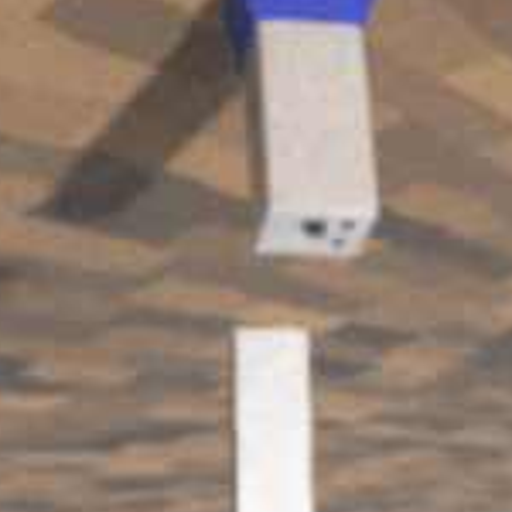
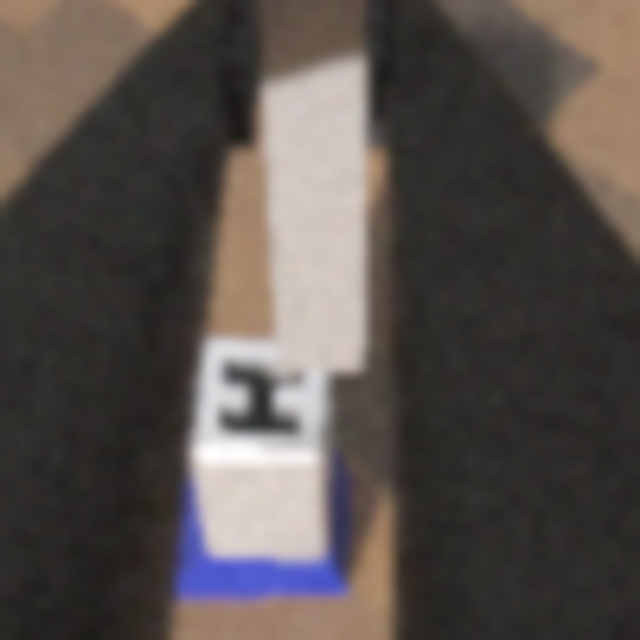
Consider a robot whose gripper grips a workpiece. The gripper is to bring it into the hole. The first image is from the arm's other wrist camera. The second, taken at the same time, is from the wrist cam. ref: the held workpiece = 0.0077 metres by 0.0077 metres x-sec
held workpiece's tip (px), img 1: (266, 337)
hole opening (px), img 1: (313, 234)
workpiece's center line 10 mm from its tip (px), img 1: (268, 424)
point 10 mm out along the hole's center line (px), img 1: (317, 315)
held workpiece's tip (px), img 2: (320, 335)
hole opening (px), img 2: (261, 396)
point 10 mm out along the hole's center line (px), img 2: (257, 348)
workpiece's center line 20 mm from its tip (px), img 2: (317, 202)
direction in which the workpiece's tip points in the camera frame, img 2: [0.01, 0.66, 0.75]
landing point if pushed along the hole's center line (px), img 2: (323, 397)
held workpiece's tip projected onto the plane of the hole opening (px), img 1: (262, 233)
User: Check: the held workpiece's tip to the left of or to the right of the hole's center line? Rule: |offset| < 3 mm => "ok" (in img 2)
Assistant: right
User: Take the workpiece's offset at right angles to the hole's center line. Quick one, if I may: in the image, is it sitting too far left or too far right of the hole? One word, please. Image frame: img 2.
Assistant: right
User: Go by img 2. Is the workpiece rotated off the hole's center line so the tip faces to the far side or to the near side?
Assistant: near side
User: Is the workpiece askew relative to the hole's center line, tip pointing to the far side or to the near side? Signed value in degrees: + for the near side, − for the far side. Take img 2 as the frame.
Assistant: 7
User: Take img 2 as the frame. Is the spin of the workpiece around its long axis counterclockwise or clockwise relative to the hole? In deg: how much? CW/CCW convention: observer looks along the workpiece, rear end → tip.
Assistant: 2 degrees counterclockwise
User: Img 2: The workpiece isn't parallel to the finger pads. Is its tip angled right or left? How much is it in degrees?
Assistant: 0 degrees
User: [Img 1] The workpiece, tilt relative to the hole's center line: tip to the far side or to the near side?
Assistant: near side
